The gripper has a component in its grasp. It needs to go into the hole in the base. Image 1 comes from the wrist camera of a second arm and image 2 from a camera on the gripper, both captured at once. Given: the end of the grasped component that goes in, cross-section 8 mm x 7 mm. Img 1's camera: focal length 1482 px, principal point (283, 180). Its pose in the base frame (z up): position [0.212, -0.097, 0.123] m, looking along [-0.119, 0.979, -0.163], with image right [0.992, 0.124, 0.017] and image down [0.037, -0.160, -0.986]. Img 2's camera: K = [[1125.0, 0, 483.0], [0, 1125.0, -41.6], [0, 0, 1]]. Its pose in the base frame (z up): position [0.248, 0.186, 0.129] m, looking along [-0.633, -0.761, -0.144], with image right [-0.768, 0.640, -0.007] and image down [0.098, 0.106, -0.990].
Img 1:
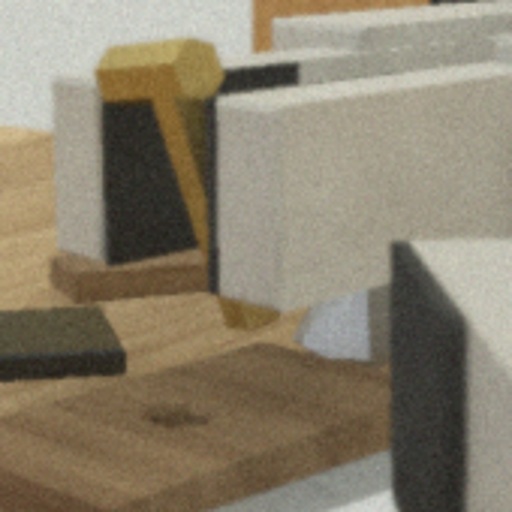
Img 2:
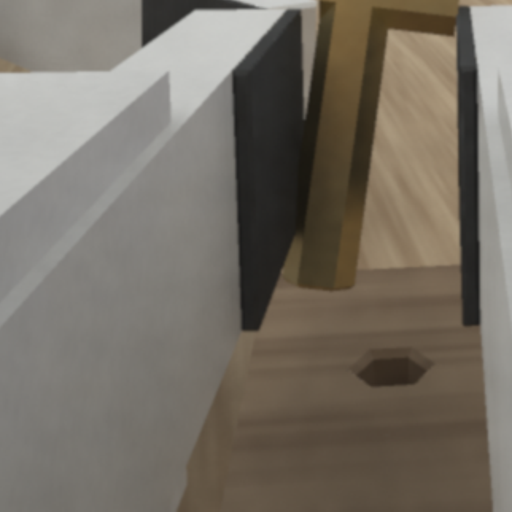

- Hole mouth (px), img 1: (179, 415)
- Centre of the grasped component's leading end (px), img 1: (257, 319)
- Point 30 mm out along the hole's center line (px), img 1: (181, 184)
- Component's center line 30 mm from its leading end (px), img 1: (185, 96)
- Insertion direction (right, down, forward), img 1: [-0.02, 0.99, 0.16]
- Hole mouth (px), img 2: (391, 366)
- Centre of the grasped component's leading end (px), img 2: (318, 285)
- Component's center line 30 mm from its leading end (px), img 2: (354, 18)
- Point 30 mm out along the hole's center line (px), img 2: (386, 120)
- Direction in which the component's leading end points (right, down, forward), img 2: [-0.12, 0.98, -0.15]
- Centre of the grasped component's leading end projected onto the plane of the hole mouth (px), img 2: (321, 395)
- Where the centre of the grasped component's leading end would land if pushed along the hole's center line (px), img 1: (255, 418)
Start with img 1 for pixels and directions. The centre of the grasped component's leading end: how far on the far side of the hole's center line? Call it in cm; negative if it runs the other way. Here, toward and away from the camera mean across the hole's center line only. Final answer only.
-0.14
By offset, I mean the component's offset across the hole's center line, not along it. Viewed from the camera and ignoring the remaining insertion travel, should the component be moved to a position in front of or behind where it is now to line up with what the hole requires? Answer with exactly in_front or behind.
behind
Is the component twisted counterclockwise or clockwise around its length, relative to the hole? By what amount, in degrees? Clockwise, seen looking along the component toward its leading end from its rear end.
Clockwise, 4°
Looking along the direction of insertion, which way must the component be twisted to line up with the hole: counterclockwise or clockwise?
counterclockwise
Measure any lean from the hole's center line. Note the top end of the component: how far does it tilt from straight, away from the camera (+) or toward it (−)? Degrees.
-6°
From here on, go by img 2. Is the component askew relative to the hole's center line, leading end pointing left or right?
Left
